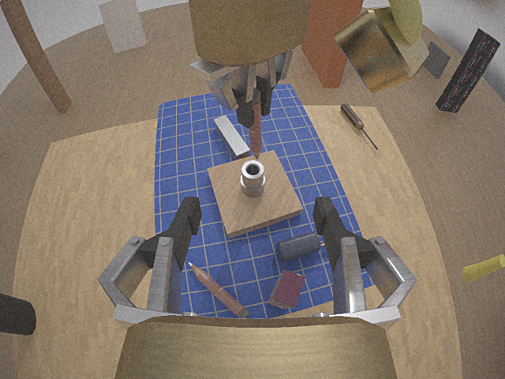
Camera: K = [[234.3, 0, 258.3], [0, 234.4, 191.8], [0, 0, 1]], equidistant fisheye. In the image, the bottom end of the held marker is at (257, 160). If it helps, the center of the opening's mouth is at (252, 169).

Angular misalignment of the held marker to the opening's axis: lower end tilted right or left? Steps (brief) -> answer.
Lower end at (257, 160)
50 mm back along its center line: (254, 128)
If it were straight, that would be at (257, 129)
The difference has a component of 3.0 px left
At about 1.04 px/mm, that's 3.0 / 1.04 = 2.9 mm
Its tail end leans asin(2.9 / 50) = 3° that way, so its lower end points right
Answer: right
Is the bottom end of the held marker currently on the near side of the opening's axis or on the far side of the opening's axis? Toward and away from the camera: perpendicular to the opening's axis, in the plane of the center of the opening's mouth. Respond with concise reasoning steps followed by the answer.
Lower end at (257, 160), opening at (252, 169)
Gap along the axis ≈ 7.6 mm
Pushed straight in, it lands at (257, 164)
Its miss has a component of 4.6 px to the far side
Scale that way ≈ 0.71 px/mm
Offset = 4.6 / 0.71 = 6.5 mm
Answer: far side
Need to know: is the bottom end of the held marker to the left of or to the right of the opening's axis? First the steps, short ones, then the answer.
Lower end at (257, 160), opening at (252, 169)
Gap along the axis ≈ 7.6 mm
Pushed straight in, it lands at (257, 164)
Its miss has a component of 4.2 px right
Scale that way ≈ 0.87 px/mm
Offset = 4.2 / 0.87 = 4.8 mm
Answer: right
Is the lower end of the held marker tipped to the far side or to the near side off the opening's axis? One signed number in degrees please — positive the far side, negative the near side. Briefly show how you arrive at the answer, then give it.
If it were straight, the held marker would be seen about 37° from end-on
It's seen about 39° from end-on
Its tail end leans 39 - 37 = 2° to the far side, so its lower end points to the near side
Answer: -2
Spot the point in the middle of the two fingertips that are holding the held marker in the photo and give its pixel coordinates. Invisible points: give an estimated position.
(254, 117)
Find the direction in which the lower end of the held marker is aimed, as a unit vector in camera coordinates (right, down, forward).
[0.04, 0.51, 0.86]
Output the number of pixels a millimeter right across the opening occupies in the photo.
0.9
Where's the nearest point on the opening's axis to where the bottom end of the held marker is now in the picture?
(252, 165)
